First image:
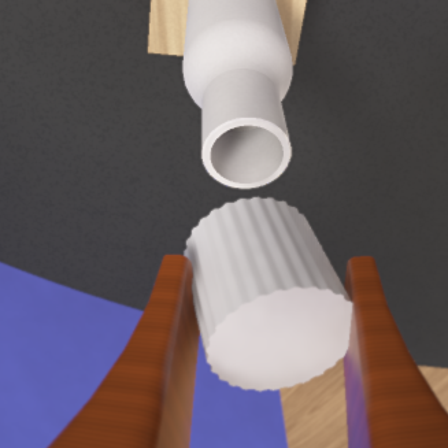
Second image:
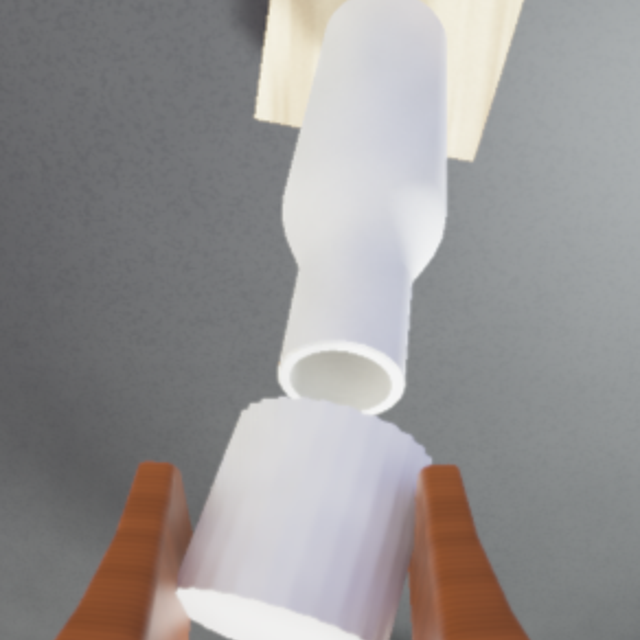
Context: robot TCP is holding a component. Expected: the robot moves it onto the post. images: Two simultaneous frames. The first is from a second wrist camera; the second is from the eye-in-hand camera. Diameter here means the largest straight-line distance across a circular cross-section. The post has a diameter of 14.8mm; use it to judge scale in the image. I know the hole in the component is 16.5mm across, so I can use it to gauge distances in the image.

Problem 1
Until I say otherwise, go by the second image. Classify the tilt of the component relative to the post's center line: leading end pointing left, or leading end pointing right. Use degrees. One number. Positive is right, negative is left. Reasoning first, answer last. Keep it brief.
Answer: Leading end at (334, 450)
10 mm back along its center line: (305, 538)
If it were straight, that would be at (322, 536)
The difference has a component of 15.7 px left
At about 10.74 px/mm, that's 15.7 / 10.74 = 1.5 mm
Its rear end leans asin(1.5 / 10) = 9° that way, so its leading end points right
Answer: 9

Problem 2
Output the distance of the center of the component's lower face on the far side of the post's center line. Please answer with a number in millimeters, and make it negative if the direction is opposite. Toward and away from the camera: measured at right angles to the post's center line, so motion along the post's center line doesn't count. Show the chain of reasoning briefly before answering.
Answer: The second image: leading end at (334, 450), post at (340, 382)
The first image: leading end at (249, 250), post at (246, 155)
Let g be the gap along the axis, d the offset away from the second image's camera, and s the offset to the right in the second image
s ≈ 0.4 mm
In the second image it looks 6.9 mm out along the axis: 0.8 g + 0.61 d = 6.9
In the first image it looks 14.7 mm out along the axis: 0.61 g - 0.79 d - 0.09 s = 14.7
Solving: g = 14.4 mm, d = -7.5 mm
Answer: -7.5

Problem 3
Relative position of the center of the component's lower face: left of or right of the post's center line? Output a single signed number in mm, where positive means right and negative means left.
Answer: 0.4

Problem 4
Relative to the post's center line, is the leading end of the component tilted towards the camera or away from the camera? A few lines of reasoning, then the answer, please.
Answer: If it were straight, the component would be seen about 57° from end-on
It's seen about 65° from end-on
Its rear end leans 65 - 57 = 8° away from the camera, so its leading end points towards the camera
Answer: towards

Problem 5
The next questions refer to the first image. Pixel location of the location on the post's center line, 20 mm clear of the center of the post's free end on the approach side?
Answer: (256, 241)

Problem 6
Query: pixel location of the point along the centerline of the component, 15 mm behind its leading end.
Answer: (274, 317)

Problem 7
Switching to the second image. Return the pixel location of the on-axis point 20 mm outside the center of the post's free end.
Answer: (318, 531)

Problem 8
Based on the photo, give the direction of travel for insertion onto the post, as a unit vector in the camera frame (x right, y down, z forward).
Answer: [0.12, -0.55, 0.82]

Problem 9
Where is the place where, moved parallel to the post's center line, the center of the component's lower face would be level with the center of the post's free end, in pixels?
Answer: (349, 342)

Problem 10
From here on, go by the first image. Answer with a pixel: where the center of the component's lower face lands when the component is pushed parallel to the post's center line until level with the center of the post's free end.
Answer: (243, 190)

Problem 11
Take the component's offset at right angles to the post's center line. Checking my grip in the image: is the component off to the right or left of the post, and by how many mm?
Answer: Left, 1.2 mm
